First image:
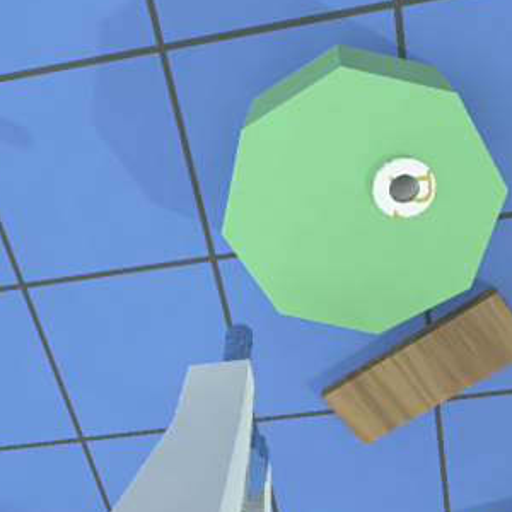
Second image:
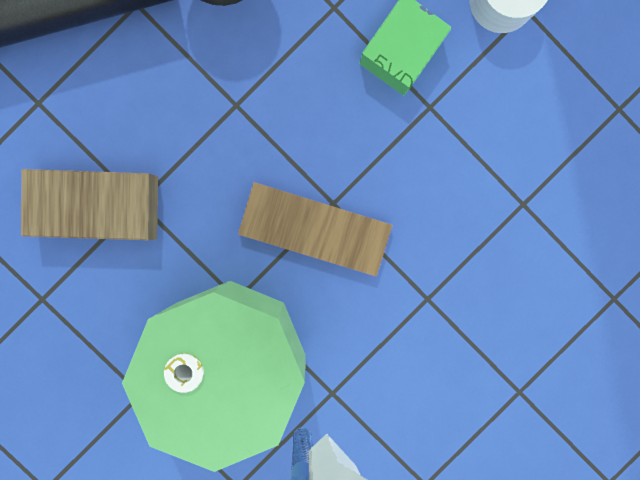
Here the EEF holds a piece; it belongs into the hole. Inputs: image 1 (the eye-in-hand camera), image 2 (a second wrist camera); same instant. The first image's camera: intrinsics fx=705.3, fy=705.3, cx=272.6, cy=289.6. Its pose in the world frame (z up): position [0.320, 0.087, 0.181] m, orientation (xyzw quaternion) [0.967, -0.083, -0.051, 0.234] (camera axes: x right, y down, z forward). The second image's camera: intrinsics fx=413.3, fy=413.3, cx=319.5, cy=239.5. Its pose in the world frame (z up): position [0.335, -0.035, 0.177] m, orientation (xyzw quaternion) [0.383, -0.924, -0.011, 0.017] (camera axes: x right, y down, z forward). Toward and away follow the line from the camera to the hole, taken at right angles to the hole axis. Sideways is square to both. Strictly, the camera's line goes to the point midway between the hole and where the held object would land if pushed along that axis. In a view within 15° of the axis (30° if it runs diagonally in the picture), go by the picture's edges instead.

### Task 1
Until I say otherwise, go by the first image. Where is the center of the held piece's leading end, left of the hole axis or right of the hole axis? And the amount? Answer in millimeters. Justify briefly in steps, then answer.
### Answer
Tip at [239, 334], hole at [404, 189]
Gap along the axis ≈ 18.1 mm
Pushed straight in, it lands at [247, 294]
Its miss has a component of 157.0 px left
Scale that way ≈ 4.39 px/mm
Offset = 157.0 / 4.39 = 35.8 mm
Answer: Left, 35.8 mm

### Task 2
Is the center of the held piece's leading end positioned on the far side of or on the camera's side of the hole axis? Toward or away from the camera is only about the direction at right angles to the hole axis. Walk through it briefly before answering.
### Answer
The first image: tip at [239, 334], hole at [404, 189]
The second image: tip at [302, 436], hole at [183, 373]
Let g be the gap along the axis, d the offset away from the first image's camera, and s the offset to the right in the first image
s ≈ -35.8 mm
In the first image it looks 18.5 mm out along the axis: 0.35 g + 0.89 d + 0.3 s = 18.5
In the second image it looks -7.9 mm out along the axis: 0.43 g - 0.88 d - 0.2 s = -7.9
Solving: g = 17.8 mm, d = 25.8 mm
Answer: Far side
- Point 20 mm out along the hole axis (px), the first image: [415, 223]
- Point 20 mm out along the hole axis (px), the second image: [162, 397]
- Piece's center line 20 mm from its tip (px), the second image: [302, 470]
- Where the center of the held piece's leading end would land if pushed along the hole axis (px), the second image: [303, 410]
